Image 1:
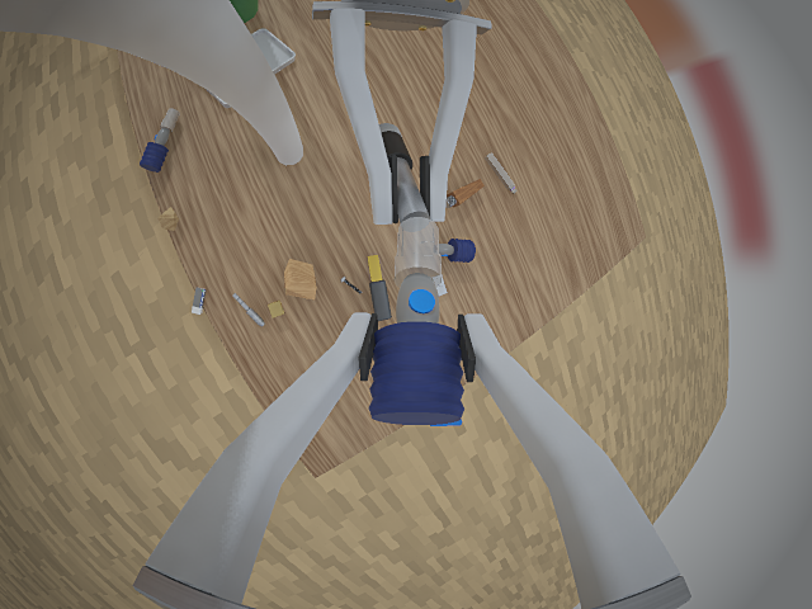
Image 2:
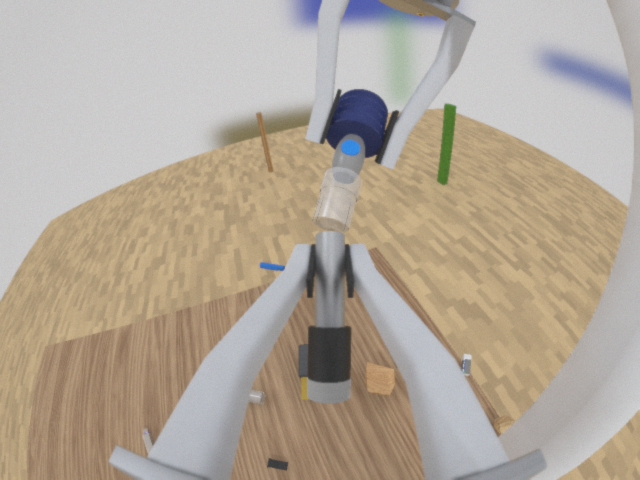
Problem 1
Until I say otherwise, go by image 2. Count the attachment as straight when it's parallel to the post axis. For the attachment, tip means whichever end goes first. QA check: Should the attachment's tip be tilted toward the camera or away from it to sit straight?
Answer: The tip should be tilted 3° away from the camera.
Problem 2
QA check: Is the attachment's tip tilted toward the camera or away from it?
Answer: The tip is tilted 3° toward the camera.
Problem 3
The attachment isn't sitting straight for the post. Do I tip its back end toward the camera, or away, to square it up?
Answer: Toward
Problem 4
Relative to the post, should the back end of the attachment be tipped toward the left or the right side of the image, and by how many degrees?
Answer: Toward the left side, 15 degrees
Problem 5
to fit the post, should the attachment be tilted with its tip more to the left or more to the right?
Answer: right
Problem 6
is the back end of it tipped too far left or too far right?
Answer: right
